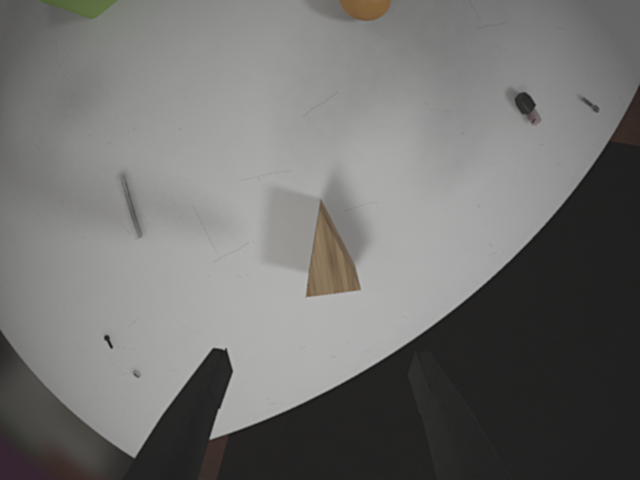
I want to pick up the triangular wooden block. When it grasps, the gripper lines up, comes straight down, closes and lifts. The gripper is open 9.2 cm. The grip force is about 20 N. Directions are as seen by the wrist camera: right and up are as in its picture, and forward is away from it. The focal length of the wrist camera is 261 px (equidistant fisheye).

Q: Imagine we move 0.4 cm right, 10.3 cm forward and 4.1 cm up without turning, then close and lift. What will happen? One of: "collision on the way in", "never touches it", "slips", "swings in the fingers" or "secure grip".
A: secure grip
